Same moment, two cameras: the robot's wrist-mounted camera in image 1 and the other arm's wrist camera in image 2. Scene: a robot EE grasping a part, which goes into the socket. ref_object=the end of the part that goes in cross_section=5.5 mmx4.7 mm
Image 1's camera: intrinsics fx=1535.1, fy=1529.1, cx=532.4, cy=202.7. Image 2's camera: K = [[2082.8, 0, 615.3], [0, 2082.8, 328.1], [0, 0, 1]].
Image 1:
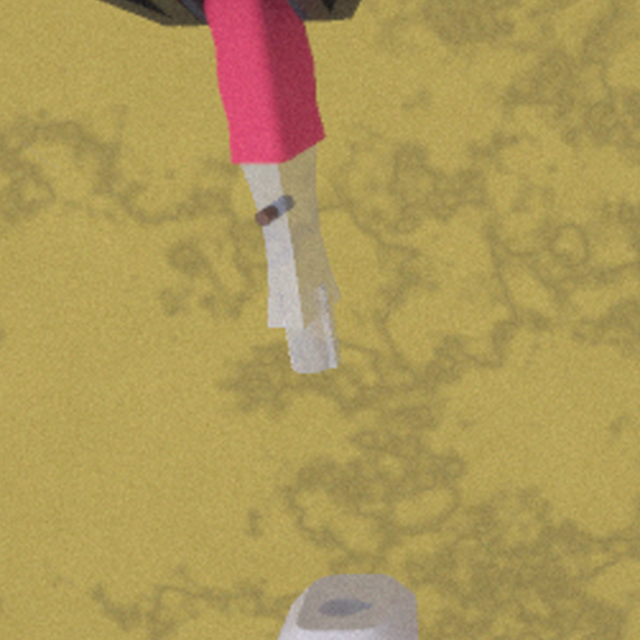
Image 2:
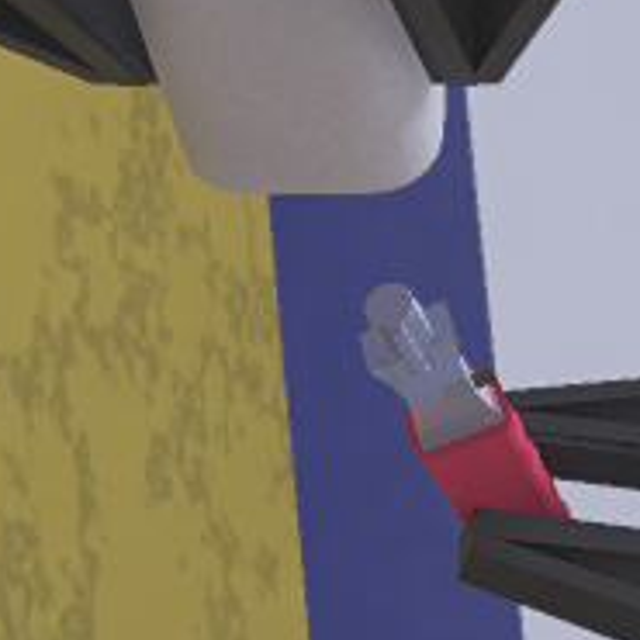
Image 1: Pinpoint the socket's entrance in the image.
(342, 607)
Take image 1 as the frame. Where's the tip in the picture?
(313, 364)
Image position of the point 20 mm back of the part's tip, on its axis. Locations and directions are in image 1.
(285, 190)
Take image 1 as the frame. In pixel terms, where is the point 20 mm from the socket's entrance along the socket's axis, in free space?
(331, 433)
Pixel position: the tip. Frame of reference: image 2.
(388, 304)
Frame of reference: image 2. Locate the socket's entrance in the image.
(339, 132)
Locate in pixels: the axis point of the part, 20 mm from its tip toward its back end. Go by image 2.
(446, 400)
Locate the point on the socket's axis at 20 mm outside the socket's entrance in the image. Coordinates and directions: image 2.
(372, 270)
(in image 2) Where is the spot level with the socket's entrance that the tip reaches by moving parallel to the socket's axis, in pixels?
(345, 118)
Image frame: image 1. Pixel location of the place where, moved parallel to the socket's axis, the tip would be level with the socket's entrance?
(328, 608)
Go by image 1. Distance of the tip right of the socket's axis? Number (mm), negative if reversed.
-1.5
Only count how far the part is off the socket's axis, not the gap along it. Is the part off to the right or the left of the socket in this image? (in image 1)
The left
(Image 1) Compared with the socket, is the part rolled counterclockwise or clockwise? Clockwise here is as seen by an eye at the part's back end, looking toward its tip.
Clockwise
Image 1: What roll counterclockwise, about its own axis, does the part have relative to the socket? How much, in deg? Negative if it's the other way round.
-20
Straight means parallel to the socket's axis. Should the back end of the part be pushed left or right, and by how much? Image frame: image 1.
Right, 5°
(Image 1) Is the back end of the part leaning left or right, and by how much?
Left, 5°
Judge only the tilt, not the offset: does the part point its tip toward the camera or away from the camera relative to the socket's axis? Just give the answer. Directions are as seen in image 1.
Away
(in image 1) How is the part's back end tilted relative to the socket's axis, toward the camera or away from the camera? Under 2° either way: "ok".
Toward
